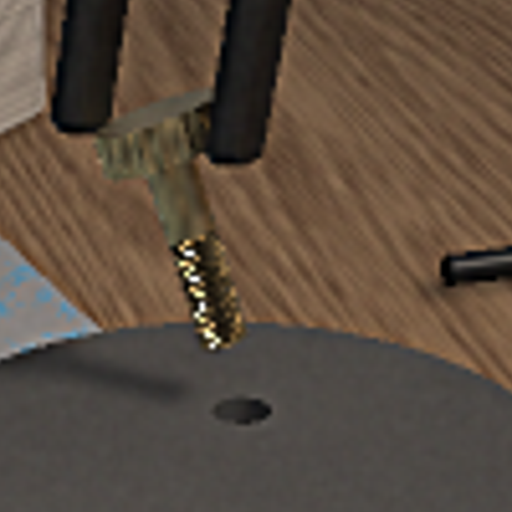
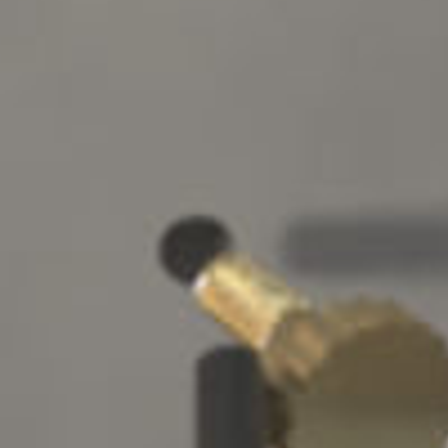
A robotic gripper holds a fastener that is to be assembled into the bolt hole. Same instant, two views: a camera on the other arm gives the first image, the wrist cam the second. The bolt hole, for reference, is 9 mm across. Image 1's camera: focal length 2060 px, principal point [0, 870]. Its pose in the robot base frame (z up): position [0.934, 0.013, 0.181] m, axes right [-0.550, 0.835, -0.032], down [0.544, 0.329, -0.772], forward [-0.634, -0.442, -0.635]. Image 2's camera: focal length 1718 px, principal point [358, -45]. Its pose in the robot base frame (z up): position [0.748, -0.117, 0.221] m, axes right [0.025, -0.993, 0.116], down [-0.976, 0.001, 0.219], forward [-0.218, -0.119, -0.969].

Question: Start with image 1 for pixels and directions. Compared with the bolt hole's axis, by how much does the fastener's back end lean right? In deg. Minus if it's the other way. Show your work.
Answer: Tip at [224, 341]
30 mm back along its center line: [165, 149]
If it were straight, that would be at [232, 147]
The difference has a component of 67.3 px left
At about 6.88 px/mm, that's 67.3 / 6.88 = 9.8 mm
Its back end leans asin(9.8 / 30) = 19° that way, so its tip points right
Final answer: -19

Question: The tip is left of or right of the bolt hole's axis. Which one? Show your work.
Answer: Tip at [224, 341], bolt hole at [241, 410]
Gap along the axis ≈ 11.0 mm
Pushed straight in, it lands at [222, 406]
Its miss has a component of 19.8 px left
Scale that way ≈ 6.41 px/mm
Offset = 19.8 / 6.41 = 3.1 mm
Final answer: left

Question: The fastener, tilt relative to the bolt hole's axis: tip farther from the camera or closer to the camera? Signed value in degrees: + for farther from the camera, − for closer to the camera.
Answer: -9
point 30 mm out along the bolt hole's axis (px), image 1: [250, 224]
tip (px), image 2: [229, 285]
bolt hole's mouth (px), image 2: [197, 250]
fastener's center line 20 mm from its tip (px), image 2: [307, 354]
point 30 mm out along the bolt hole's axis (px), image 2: [204, 365]
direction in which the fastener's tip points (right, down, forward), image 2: [-0.46, -0.18, 0.87]
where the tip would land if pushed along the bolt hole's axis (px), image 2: [225, 247]
